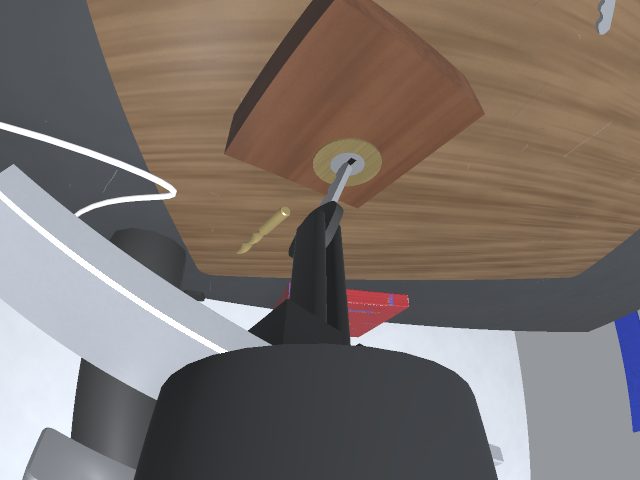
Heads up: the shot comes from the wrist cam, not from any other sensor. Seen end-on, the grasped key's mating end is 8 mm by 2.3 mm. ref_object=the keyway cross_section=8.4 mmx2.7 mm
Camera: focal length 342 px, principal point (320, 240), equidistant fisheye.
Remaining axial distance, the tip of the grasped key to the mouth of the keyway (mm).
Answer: 1 mm
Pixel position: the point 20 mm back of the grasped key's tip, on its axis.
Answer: (329, 201)
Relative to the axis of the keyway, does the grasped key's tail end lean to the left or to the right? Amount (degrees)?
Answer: left, 22°
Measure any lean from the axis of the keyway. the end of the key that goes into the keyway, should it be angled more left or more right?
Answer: left
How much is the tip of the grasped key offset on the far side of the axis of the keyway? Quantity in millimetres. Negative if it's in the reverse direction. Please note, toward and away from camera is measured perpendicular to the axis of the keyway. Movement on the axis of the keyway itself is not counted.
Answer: -1
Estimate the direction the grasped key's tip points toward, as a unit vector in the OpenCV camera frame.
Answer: [0.36, -0.80, 0.48]
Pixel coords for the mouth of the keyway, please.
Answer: (347, 164)
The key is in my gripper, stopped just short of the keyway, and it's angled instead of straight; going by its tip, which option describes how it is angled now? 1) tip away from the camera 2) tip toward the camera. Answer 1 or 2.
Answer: 1
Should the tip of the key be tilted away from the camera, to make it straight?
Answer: No
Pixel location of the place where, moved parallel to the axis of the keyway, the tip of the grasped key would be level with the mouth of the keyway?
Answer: (346, 163)
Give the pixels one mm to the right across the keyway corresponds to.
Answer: 2.5
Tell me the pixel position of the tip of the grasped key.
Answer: (346, 164)
